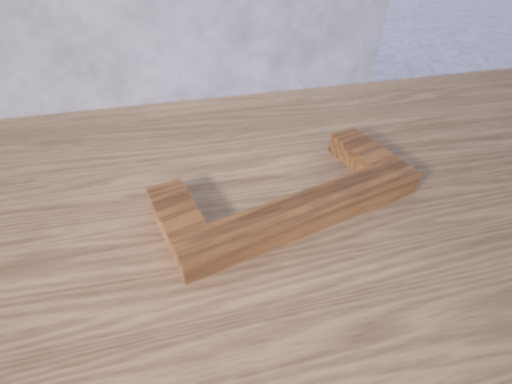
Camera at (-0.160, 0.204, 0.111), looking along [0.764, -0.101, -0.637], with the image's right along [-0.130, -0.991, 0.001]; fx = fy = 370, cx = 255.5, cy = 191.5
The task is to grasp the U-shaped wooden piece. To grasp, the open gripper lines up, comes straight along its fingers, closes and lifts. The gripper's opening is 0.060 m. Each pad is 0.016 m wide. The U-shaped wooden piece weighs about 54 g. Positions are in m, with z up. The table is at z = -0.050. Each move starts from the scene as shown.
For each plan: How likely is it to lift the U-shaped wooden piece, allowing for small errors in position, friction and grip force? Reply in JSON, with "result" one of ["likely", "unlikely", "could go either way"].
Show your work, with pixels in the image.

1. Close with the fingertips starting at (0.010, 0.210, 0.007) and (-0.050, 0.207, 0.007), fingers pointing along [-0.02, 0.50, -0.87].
Open fingertips: (203, 141) and (213, 219)
Their height above the table: 0.057 m
Way in: clear.
Between the pads: nothing. They close 0.044 m short of it.
Answer: {"result": "unlikely"}

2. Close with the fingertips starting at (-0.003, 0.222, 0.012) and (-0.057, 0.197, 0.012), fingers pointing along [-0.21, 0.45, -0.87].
Open fingertips: (178, 147) and (240, 220)
Their height above the table: 0.062 m
Way in: clear.
Between the pads: nothing. They close 0.085 m to the side of it.
Answer: {"result": "unlikely"}

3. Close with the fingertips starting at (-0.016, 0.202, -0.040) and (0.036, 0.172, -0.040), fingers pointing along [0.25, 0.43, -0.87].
Open fingertips: (225, 237) and (264, 177)
Their height above the table: 0.010 m
Way in: a finger hits the U-shaped wooden piece at (244, 237).
Answer: {"result": "unlikely"}

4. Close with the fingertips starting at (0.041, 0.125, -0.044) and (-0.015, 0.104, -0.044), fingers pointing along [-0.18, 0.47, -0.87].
Open fingertips: (329, 171) and (391, 224)
Their height above the table: 0.006 m
Way in: clear.
The fingers overlap it by 0.015 m from their tips.
Width at the pads: 0.022 m
Once gripped, the pads press on it head-on.
Weight: about 54 g
Center of mass: (295, 199)
The pads can hold that.
Answer: {"result": "likely"}

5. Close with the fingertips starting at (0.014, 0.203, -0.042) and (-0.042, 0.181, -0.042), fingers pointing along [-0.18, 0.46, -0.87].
Open fingertips: (220, 205) and (270, 273)
Their height above the table: 0.008 m
Way in: clear.
The fingers overlap it by 0.013 m from their tips.
Width at the pads: 0.022 m
Once gripped, the pads press on it head-on.
Weight: about 54 g
Center of mass: (295, 199)
The pads can hold that.
Answer: {"result": "likely"}

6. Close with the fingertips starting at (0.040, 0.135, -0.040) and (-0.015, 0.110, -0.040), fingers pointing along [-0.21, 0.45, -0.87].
Open fingertips: (317, 169) and (383, 221)
Their height above the table: 0.010 m
Way in: clear.
The fingers overlap it by 0.011 m from their tips.
Width at the pads: 0.023 m
Once gripped, the pads press on it head-on.
Weight: about 54 g
Center of mass: (295, 199)
The pads can hold that.
Answer: {"result": "likely"}
